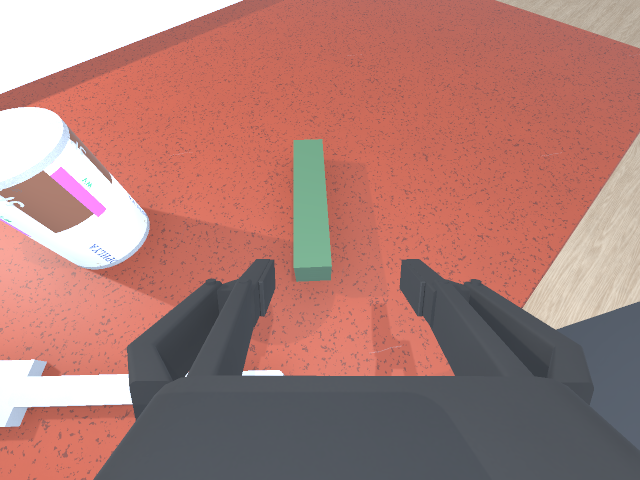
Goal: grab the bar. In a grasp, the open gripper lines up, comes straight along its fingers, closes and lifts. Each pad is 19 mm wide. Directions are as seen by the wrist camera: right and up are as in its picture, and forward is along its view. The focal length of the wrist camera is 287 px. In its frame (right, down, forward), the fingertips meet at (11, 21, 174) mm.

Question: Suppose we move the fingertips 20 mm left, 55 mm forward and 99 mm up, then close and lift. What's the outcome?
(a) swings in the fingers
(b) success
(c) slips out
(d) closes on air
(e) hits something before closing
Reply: d

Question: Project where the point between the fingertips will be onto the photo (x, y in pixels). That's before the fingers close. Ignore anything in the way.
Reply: (308, 141)
